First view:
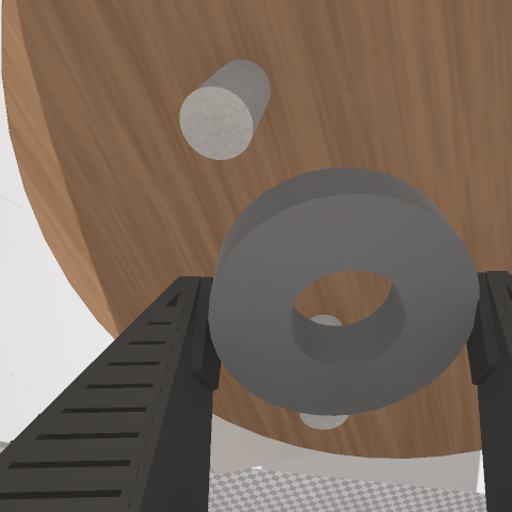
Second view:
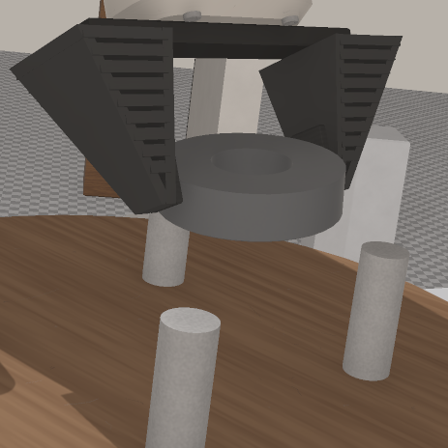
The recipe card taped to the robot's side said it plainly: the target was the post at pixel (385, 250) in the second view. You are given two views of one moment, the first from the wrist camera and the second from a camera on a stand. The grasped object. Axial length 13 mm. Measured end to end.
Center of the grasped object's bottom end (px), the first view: x=340, y=283
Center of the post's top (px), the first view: x=216, y=124
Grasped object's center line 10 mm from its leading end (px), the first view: x=346, y=311
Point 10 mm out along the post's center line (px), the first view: x=205, y=140
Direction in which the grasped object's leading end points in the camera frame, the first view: [-0.14, -0.53, 0.84]
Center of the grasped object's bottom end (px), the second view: x=249, y=206
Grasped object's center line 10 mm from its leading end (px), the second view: x=251, y=171
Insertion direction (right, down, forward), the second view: [-0.13, 0.96, 0.25]
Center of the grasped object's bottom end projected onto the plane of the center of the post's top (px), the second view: x=247, y=218
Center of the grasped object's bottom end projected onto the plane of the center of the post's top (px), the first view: x=339, y=274
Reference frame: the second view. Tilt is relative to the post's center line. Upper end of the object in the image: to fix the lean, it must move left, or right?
right
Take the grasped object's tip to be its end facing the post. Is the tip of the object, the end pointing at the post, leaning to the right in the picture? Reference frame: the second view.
Yes
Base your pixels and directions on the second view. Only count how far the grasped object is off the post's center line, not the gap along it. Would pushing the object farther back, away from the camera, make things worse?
Yes
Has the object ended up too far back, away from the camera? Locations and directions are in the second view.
Yes
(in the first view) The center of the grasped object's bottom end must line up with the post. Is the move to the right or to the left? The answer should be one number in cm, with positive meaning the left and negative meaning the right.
2.86
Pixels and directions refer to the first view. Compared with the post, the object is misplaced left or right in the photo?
Right
